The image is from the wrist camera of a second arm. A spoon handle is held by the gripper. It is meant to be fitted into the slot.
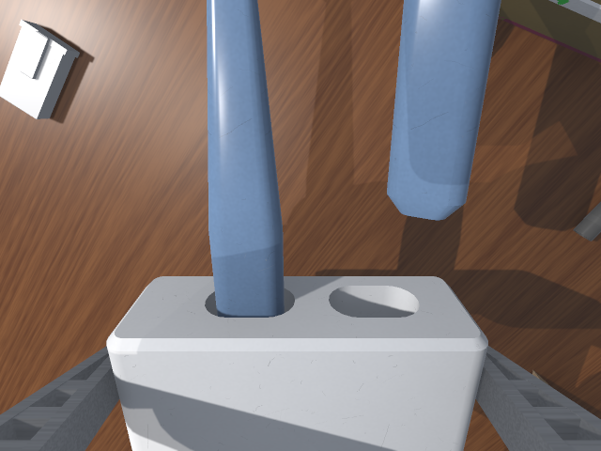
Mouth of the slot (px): [373, 300]
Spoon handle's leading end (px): [422, 214]
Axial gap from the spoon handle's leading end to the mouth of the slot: 22 mm
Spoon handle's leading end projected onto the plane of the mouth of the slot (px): [411, 300]
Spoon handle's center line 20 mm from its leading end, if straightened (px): [434, 120]
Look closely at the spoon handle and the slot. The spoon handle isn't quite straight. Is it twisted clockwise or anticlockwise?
clockwise
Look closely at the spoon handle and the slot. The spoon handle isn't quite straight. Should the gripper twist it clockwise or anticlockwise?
anticlockwise
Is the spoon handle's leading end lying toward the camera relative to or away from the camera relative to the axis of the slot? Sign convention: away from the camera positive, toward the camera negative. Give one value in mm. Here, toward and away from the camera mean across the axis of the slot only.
3
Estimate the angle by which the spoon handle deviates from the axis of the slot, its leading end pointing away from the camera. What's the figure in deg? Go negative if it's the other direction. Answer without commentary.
0
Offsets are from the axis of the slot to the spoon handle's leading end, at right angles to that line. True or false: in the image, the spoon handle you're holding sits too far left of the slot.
False
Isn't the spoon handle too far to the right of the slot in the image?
Yes
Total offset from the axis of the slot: 9 mm
